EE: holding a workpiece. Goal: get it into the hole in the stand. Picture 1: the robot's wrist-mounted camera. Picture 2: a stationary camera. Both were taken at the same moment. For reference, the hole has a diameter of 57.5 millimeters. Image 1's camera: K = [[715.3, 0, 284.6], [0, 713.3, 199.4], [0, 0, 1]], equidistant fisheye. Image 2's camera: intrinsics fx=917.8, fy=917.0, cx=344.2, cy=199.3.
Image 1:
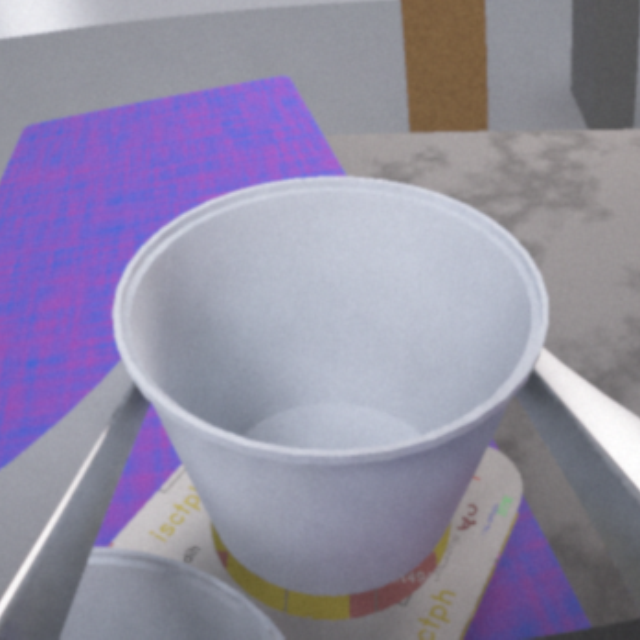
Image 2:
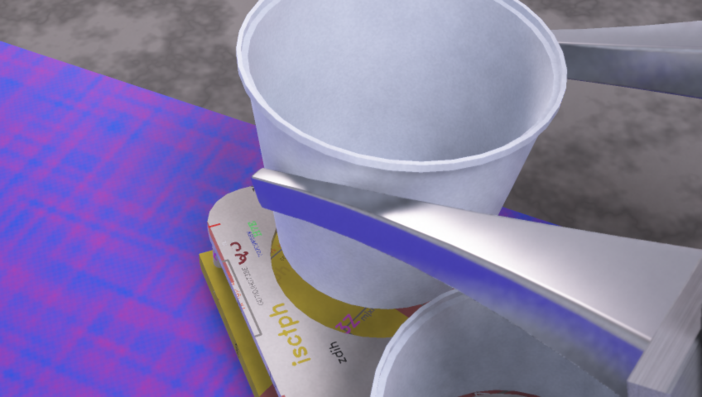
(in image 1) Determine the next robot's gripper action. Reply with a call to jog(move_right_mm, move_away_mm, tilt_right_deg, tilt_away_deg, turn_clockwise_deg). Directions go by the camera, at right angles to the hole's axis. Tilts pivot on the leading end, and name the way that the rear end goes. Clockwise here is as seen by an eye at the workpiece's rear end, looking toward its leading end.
jog(-0.1, 0.7, 0, 0, 0)
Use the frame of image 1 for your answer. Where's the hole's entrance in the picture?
(331, 514)
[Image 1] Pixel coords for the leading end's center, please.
(331, 490)
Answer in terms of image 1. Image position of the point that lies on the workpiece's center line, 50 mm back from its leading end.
(330, 327)
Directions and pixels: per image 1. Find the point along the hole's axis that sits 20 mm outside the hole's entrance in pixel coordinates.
(331, 464)
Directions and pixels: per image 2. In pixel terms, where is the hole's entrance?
(372, 253)
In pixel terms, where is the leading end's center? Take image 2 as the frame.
(378, 228)
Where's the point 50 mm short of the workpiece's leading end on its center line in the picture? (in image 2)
(397, 84)
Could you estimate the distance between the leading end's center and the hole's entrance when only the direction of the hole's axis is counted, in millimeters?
11.3 mm
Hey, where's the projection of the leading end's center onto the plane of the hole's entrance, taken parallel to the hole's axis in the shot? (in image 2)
(374, 254)
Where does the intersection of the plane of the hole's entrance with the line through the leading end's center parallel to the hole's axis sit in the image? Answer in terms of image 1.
(331, 516)
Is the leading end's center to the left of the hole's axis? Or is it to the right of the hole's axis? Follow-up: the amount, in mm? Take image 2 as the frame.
right, 0.6 mm
